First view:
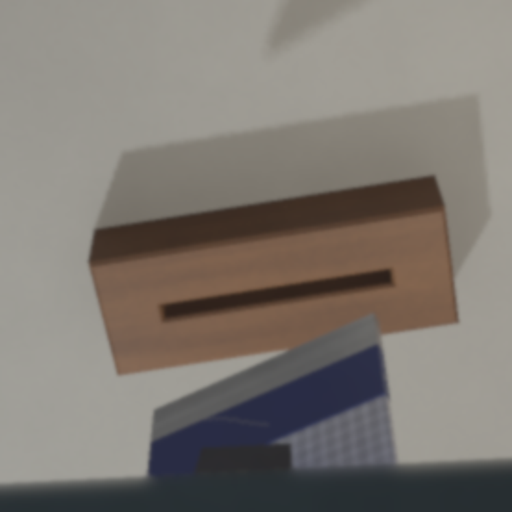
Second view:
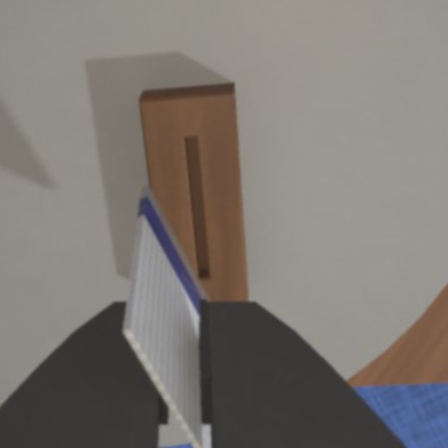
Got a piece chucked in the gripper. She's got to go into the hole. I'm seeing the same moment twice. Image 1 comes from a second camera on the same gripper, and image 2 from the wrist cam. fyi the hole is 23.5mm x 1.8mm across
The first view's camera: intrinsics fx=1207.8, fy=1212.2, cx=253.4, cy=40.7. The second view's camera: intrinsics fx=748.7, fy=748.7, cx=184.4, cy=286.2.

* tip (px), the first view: (264, 366)
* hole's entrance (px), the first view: (276, 295)
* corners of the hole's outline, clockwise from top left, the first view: (160, 306), (391, 270), (393, 284), (164, 320)
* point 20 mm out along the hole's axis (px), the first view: (286, 431)
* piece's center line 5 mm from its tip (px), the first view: (264, 405)
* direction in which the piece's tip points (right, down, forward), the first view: [0.00, -0.45, 0.90]
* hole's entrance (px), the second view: (197, 211)
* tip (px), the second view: (181, 255)
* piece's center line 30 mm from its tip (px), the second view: (180, 379)
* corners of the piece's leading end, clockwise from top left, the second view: (141, 188), (148, 184), (218, 316), (211, 319)
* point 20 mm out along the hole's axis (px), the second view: (190, 265)
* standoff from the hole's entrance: 13.0 mm
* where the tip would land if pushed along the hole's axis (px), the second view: (186, 221)
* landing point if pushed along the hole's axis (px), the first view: (259, 283)

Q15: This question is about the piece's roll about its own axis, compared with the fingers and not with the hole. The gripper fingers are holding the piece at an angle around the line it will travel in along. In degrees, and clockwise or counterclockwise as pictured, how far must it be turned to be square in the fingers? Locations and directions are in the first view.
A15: 26 degrees, clockwise

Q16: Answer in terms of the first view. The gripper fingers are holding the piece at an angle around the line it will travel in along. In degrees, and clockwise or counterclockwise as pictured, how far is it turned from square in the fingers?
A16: 26 degrees, counterclockwise

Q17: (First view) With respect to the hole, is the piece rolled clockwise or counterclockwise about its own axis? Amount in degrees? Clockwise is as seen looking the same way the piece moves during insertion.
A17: counterclockwise, 20°

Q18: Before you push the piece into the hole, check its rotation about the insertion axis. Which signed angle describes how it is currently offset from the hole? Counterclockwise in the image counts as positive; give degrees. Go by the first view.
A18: +20°

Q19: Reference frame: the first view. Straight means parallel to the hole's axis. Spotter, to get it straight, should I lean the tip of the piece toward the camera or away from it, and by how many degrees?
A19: Away from the camera, 3°

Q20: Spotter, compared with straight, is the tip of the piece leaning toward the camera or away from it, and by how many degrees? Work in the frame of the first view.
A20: Toward the camera, 3°

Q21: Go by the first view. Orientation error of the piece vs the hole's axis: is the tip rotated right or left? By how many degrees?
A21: right, 2°

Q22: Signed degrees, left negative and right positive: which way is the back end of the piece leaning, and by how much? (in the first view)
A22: -2°

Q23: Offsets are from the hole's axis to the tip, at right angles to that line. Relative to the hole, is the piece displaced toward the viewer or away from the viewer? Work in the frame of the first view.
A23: Toward the viewer

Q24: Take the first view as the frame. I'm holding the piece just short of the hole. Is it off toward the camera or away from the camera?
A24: It's off toward the camera.

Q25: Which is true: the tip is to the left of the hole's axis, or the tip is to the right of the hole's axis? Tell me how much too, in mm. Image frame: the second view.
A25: left, 1.4 mm
